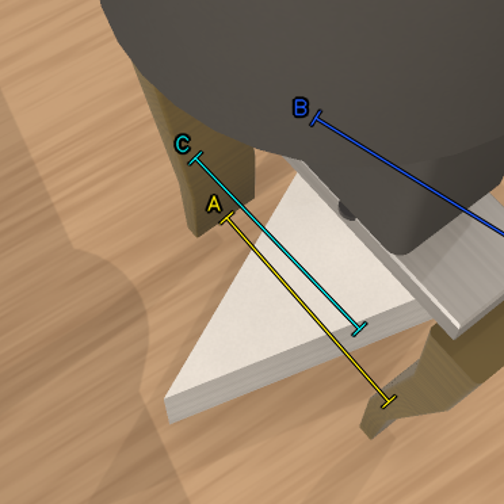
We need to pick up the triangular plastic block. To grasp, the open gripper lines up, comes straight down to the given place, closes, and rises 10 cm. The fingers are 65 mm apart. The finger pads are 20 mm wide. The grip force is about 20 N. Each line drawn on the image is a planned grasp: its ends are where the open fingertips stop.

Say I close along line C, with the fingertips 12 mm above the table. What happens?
A finger hits the triangular plastic block on the way in.
